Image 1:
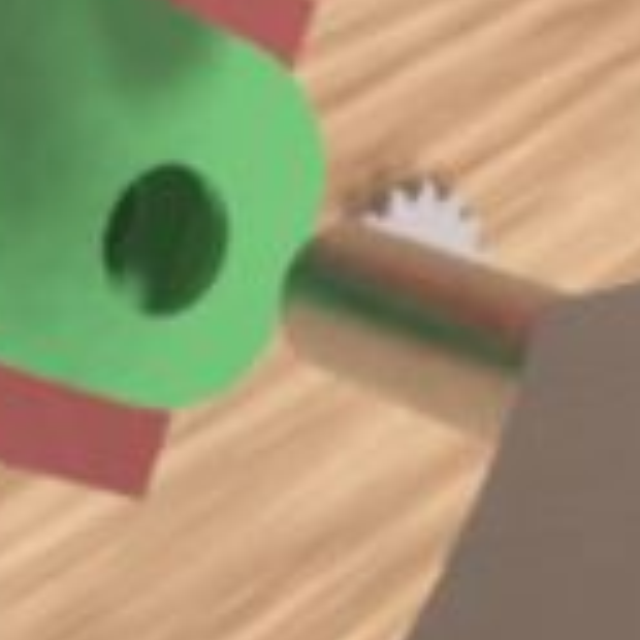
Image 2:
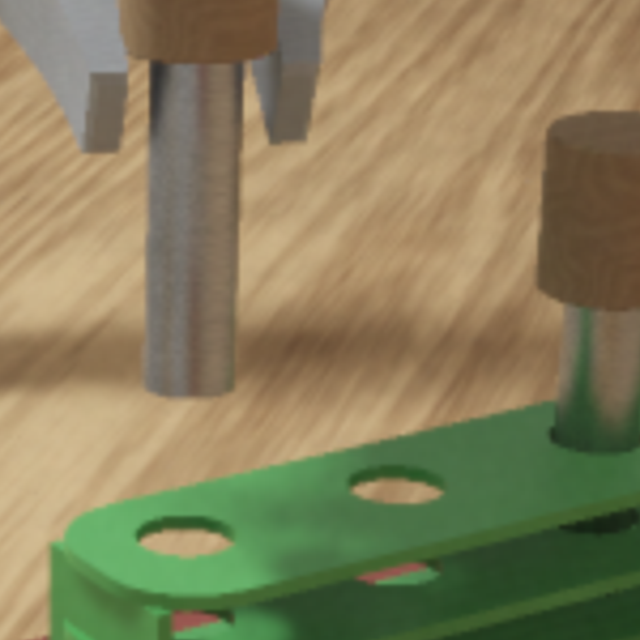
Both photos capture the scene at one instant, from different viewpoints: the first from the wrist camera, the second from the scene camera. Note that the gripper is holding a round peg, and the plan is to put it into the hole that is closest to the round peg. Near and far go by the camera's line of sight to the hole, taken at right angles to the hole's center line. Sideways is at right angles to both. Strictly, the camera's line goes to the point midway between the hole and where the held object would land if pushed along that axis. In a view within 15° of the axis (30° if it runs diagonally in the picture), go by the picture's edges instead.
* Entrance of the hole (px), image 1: [167, 240]
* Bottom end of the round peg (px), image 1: [340, 295]
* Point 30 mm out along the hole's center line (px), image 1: [360, 306]
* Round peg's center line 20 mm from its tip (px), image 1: [487, 353]
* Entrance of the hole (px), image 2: [185, 535]
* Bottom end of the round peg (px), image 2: [189, 385]
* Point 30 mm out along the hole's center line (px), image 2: [189, 365]
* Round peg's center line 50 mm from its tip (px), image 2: [196, 81]
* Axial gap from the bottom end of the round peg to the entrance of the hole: 26.8 mm
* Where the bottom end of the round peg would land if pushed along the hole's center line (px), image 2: [185, 536]
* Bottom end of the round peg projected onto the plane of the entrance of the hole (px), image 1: [171, 237]
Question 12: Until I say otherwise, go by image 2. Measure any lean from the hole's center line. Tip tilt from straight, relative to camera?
3.3° toward the camera.
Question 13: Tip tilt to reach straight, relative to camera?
3.3° away from the camera.
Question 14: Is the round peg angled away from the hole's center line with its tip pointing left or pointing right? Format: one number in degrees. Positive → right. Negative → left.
-0.2
